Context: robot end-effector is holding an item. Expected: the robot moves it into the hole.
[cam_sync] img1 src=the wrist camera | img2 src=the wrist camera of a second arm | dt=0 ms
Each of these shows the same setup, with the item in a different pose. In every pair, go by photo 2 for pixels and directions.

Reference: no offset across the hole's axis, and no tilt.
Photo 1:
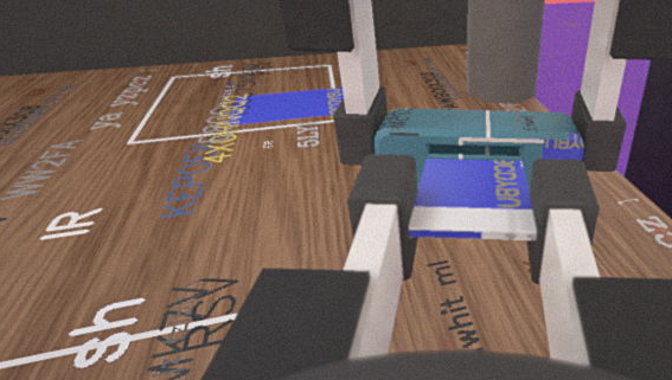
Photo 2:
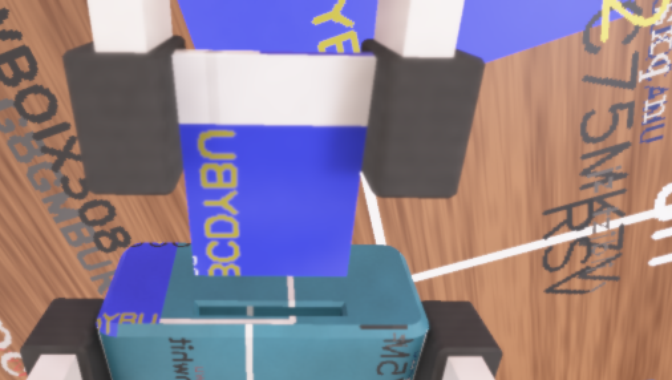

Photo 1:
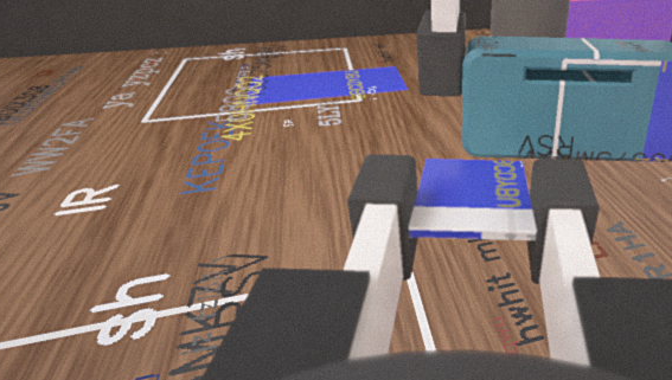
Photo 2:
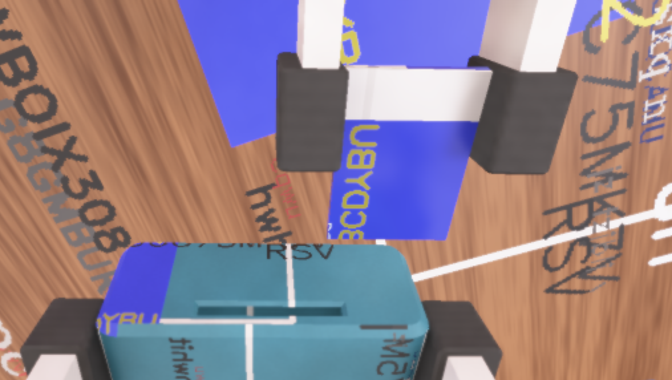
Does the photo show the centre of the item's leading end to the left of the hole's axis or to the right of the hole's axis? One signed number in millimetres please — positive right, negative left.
19.6
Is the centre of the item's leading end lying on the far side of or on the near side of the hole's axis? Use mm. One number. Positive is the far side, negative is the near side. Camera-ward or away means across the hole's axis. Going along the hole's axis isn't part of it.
26.1
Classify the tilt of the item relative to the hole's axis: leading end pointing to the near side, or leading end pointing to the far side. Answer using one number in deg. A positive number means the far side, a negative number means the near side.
0.0
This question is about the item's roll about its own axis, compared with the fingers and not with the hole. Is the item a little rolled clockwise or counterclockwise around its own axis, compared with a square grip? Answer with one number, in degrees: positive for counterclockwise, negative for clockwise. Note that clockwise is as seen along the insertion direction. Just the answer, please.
0.0
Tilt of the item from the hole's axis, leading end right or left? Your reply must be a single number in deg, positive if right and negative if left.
0.0
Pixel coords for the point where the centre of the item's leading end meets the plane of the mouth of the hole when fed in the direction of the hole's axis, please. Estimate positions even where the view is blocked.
(385, 238)
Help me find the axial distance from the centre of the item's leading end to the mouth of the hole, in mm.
0.1 mm

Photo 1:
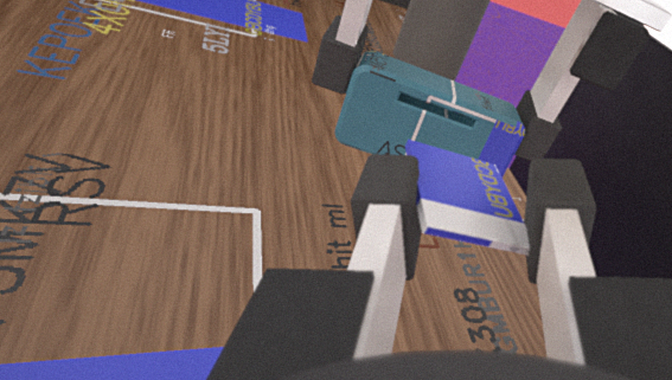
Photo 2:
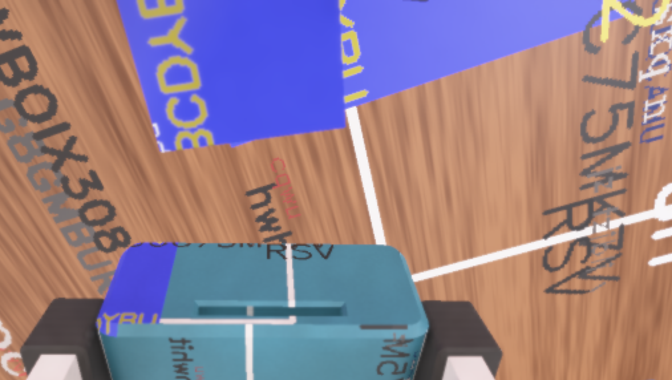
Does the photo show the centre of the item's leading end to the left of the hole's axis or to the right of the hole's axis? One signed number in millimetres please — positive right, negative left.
-2.8
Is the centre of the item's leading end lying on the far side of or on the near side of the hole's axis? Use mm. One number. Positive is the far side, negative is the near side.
-1.2
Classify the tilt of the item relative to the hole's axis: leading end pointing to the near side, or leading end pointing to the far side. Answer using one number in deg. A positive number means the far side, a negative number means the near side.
-1.2
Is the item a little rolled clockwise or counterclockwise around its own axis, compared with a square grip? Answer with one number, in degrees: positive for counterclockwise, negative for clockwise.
-24.4
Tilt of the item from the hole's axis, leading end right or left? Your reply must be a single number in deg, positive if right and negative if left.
9.0
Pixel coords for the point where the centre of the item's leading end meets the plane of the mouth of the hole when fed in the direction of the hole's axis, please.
(253, 312)
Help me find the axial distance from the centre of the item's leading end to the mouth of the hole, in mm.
29.6 mm

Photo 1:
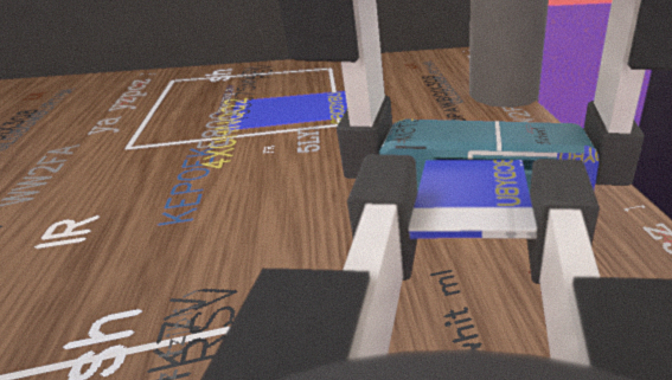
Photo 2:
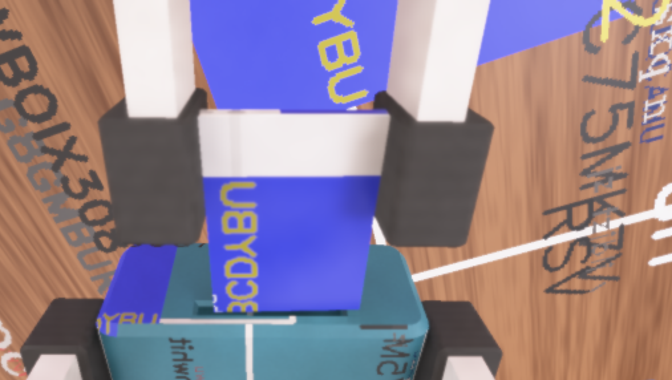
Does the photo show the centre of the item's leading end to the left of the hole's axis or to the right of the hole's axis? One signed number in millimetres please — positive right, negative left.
2.8
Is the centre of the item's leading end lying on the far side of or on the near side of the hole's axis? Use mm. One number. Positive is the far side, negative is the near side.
-0.7
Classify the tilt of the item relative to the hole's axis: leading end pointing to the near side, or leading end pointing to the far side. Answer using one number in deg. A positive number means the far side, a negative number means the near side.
0.3
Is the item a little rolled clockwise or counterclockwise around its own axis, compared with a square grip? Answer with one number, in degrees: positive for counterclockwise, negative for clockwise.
1.9
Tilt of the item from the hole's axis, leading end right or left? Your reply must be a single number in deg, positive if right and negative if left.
0.2
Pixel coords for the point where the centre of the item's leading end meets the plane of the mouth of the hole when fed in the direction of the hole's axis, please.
(286, 311)
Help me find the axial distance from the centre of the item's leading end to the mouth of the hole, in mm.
0.9 mm

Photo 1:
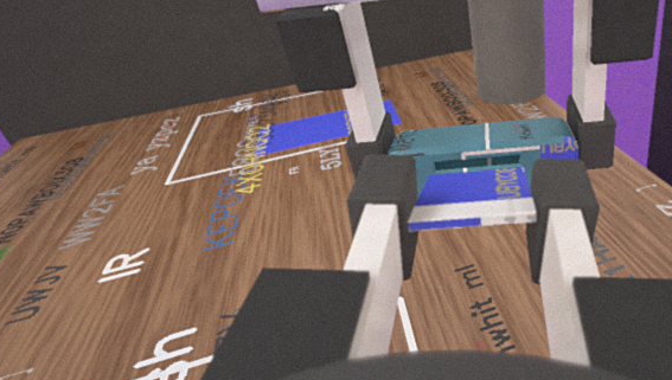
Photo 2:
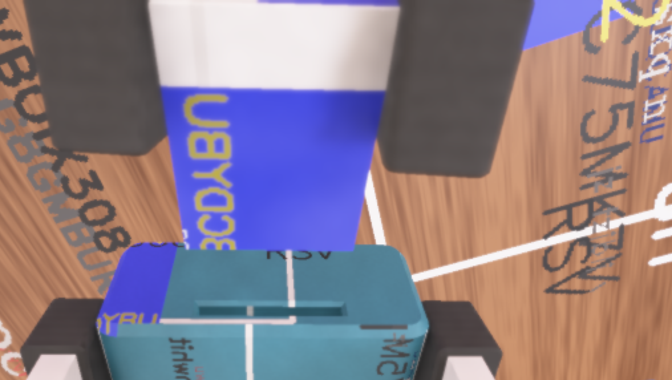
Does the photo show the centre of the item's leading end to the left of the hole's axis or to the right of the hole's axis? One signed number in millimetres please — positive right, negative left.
-0.3
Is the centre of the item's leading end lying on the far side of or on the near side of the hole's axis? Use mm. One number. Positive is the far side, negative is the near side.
-3.8
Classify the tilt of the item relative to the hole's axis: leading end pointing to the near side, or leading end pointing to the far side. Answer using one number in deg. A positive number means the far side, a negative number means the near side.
10.6
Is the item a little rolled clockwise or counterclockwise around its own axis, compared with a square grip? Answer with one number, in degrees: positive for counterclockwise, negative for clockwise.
6.9
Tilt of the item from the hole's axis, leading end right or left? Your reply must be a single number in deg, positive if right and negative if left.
-0.5
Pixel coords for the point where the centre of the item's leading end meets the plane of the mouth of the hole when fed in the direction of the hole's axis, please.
(268, 323)
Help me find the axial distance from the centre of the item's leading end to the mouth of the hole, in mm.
14.8 mm
